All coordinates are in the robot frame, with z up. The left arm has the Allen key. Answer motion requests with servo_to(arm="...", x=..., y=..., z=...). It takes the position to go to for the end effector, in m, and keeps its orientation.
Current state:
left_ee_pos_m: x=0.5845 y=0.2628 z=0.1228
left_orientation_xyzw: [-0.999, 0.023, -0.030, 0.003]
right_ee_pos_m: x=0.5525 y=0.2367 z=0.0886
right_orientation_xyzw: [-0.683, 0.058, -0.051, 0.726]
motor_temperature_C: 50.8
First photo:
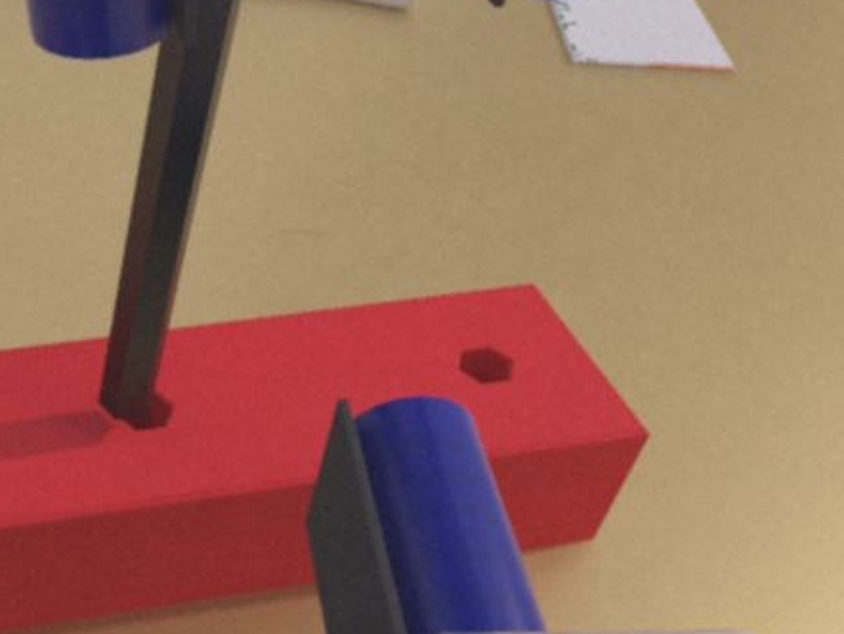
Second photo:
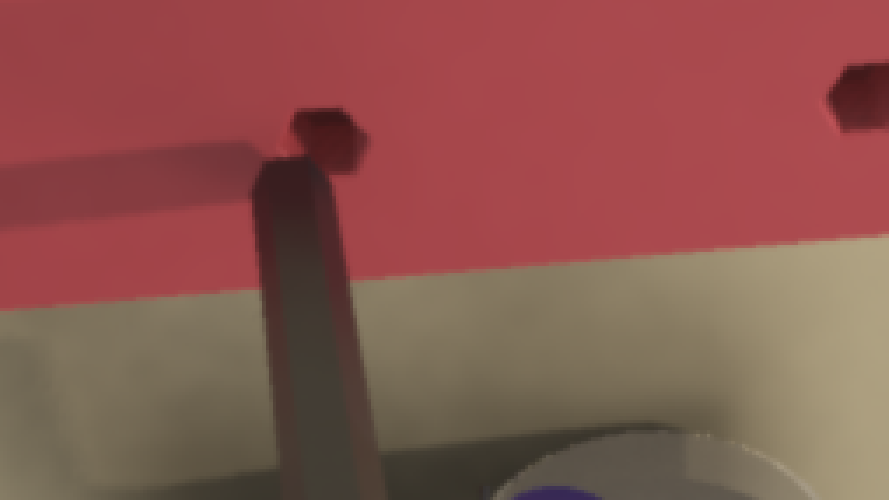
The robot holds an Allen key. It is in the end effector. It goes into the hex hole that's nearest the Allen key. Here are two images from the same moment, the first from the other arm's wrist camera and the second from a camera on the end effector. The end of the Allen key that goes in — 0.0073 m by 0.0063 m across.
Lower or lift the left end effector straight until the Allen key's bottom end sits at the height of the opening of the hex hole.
servo_to(arm="left", x=0.5845, y=0.2628, z=0.1197)
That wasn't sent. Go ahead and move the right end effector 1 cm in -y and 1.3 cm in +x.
servo_to(arm="right", x=0.5655, y=0.2267, z=0.0886)
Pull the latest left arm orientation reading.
[-0.999, 0.023, -0.030, 0.003]
